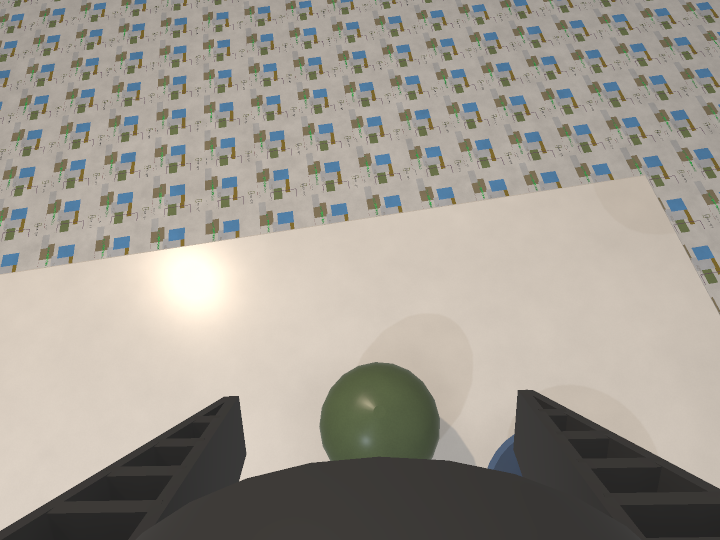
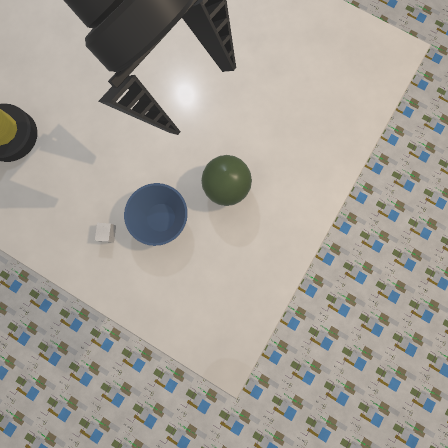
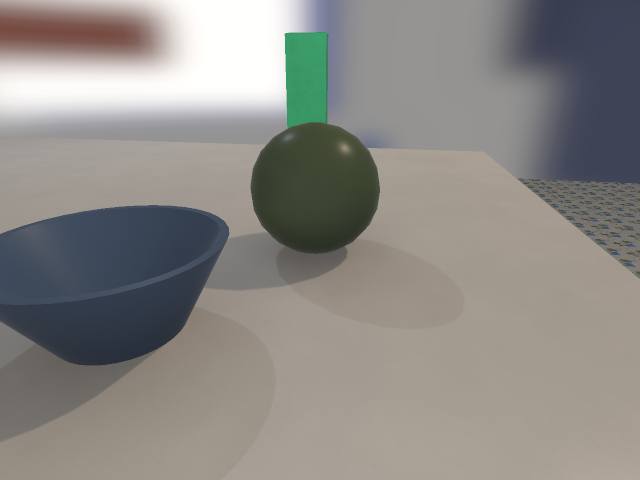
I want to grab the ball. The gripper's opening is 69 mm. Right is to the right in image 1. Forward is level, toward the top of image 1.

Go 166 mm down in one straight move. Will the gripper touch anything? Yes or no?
No
